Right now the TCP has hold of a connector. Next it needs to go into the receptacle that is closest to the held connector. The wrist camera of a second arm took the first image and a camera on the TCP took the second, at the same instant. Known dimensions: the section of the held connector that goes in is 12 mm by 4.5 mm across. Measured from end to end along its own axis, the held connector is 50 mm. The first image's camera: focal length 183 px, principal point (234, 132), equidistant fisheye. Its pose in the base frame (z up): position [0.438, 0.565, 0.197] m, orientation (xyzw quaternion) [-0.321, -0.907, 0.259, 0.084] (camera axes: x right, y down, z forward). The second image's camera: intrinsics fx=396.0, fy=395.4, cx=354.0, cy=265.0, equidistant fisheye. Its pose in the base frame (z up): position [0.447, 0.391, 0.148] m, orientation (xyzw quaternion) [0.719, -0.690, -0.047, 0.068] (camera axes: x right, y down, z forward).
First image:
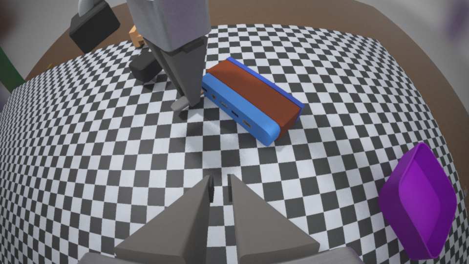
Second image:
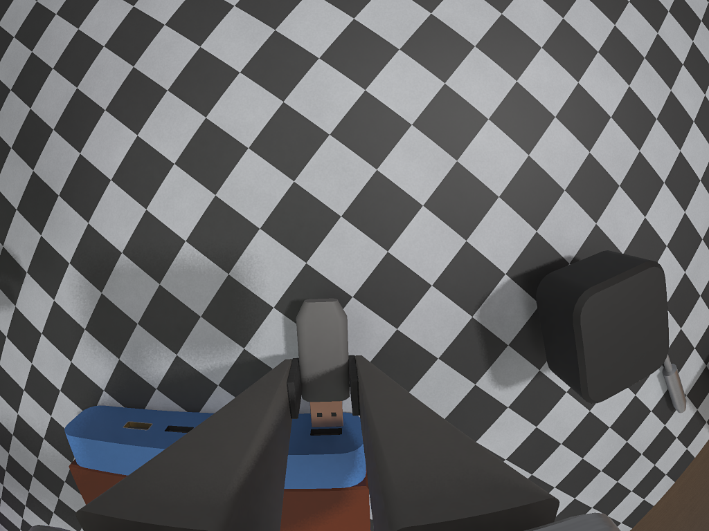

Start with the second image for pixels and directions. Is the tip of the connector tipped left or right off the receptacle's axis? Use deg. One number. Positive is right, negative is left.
-1.3

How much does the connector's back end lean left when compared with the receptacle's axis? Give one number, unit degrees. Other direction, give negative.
-1.3

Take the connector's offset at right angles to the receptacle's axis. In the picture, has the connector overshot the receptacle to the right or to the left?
It has overshot to the right.

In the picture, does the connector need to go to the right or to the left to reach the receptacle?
It needs to go to the left.
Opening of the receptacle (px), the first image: (204, 89)
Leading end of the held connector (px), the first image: (201, 90)
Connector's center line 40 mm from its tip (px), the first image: (178, 105)
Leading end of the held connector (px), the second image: (327, 424)
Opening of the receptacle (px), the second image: (326, 431)
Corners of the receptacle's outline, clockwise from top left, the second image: (310, 429), (342, 427), (342, 434), (310, 435)
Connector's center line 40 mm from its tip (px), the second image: (322, 326)
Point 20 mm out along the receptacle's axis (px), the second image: (322, 387)
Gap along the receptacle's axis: 3.8 mm
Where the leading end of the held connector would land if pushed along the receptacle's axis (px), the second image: (328, 432)
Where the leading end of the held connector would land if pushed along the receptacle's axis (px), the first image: (204, 88)
